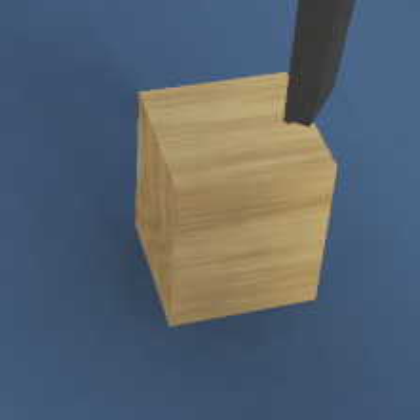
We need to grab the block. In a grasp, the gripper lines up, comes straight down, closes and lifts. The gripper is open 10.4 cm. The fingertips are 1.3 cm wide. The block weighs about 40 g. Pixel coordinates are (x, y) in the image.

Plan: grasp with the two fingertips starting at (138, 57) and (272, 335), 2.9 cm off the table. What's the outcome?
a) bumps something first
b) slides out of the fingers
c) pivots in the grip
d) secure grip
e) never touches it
d
